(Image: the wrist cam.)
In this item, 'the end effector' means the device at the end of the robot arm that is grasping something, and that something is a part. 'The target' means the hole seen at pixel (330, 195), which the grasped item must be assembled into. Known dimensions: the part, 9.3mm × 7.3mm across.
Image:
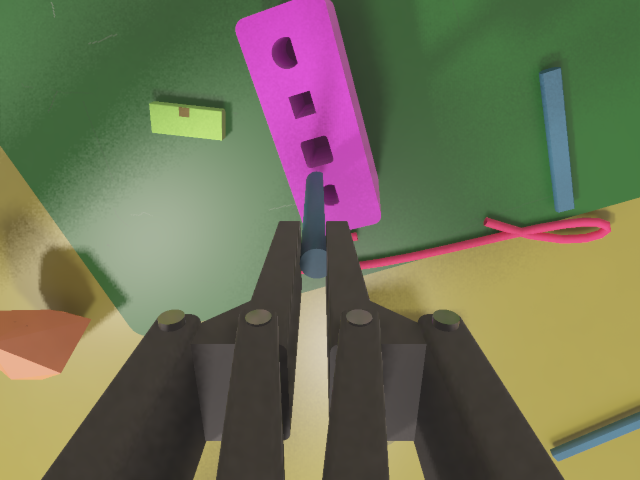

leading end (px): (316, 181)
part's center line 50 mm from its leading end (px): (316, 228)
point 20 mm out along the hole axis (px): (326, 212)
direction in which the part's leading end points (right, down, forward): [-0.01, -0.43, 0.90]
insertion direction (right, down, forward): [0.09, -0.46, 0.89]
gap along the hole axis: 6.8 mm
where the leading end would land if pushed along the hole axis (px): (318, 176)
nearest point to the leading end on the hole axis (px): (329, 200)
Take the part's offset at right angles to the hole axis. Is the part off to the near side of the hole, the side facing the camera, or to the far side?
near
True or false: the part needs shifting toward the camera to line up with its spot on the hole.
False
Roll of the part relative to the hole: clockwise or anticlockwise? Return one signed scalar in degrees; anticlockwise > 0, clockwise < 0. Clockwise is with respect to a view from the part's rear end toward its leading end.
-17
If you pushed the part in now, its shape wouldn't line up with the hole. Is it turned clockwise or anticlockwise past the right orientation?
It's turned clockwise past it.
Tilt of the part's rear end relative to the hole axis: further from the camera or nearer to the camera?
nearer
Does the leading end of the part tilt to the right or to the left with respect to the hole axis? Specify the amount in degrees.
left, 5°
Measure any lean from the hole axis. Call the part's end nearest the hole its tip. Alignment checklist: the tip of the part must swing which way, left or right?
right
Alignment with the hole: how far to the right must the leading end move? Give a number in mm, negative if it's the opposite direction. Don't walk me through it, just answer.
7.3
